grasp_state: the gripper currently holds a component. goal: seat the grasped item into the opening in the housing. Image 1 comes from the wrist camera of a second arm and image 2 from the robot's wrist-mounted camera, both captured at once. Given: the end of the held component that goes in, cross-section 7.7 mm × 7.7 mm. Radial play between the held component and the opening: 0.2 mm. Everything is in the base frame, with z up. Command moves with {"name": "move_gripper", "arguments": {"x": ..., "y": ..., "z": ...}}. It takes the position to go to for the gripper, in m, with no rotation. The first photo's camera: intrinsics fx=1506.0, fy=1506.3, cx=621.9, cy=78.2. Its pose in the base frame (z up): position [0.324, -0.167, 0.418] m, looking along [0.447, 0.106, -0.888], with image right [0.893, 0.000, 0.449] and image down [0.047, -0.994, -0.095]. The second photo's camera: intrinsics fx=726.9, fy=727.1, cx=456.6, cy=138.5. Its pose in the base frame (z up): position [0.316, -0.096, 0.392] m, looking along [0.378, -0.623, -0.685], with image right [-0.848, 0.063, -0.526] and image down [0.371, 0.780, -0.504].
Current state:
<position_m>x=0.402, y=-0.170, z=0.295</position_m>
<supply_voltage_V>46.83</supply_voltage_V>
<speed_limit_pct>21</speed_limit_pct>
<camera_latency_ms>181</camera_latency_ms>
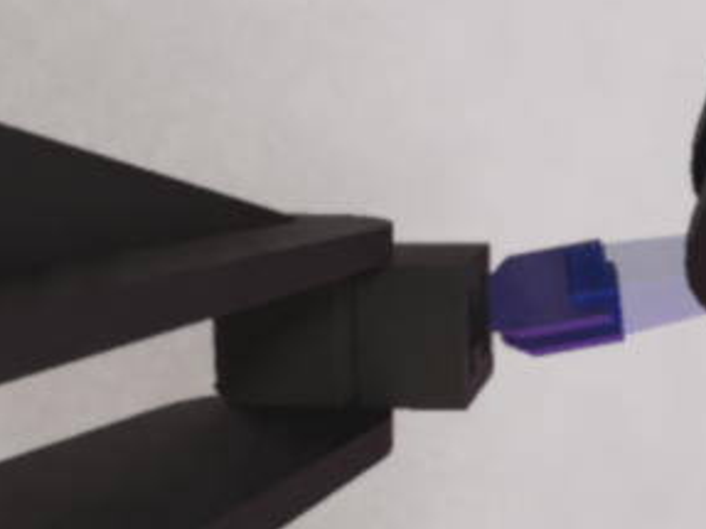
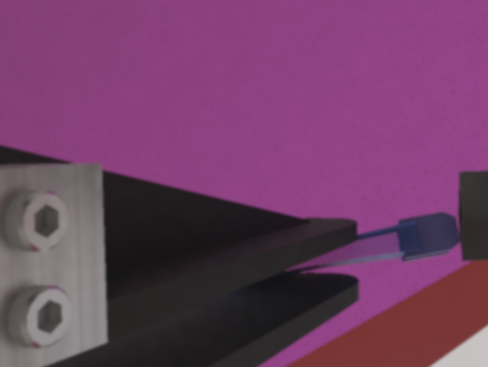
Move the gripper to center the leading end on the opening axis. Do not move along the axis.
{"name": "move_gripper", "arguments": {"x": 0.400, "y": -0.171, "z": 0.299}}
